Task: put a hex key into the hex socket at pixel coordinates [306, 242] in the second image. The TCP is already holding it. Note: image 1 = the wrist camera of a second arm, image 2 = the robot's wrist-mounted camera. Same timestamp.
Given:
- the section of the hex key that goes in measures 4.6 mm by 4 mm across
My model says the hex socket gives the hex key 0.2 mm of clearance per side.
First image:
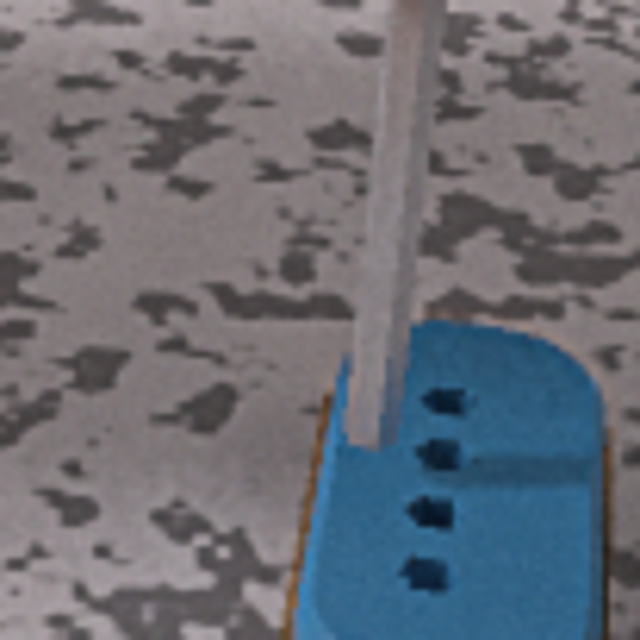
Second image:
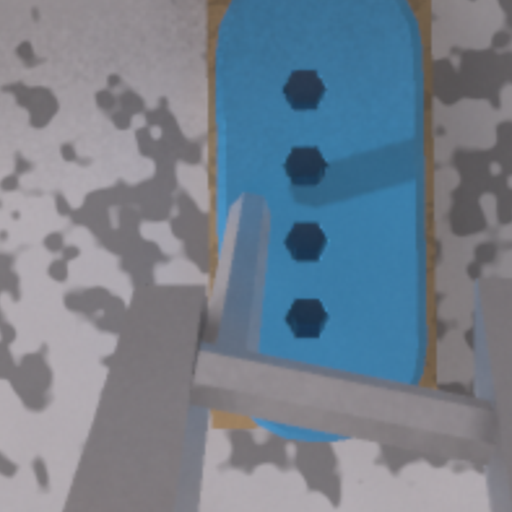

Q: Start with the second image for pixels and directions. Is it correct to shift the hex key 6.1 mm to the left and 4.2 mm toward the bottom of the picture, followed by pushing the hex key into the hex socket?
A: Not yet. That move goes the wrong way. Twist the hex key 13 deg anticlockwise, as seen from its back end. Shift the hex key 6.1 mm to the right and 4.2 mm toward the bottom of the picture. Then guide it straight in.
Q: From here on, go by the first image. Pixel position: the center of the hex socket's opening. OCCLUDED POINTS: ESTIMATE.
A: x=436, y=512
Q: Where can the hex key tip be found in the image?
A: x=370, y=438
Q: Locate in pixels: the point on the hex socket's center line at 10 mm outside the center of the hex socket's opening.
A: x=448, y=408
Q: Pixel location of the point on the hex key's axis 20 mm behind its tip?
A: x=393, y=224
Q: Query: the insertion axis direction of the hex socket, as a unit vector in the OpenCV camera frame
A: [-0.01, 0.88, 0.48]
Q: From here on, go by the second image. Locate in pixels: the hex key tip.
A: x=250, y=211
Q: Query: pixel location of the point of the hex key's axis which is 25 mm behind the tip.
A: x=242, y=267
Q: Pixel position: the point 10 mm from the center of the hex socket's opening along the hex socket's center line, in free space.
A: x=305, y=264
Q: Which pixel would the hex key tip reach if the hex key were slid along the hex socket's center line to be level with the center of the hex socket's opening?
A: x=252, y=204
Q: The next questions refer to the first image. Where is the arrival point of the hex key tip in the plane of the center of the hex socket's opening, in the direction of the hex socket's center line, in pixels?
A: x=367, y=473
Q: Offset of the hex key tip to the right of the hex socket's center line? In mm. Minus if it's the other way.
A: -6.0
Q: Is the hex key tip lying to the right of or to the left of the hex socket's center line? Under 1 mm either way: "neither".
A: left
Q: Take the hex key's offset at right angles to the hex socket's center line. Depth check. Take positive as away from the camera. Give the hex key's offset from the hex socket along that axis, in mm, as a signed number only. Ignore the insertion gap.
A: +4.4
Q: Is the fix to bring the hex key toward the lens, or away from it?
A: Toward the lens, 4.4 mm.
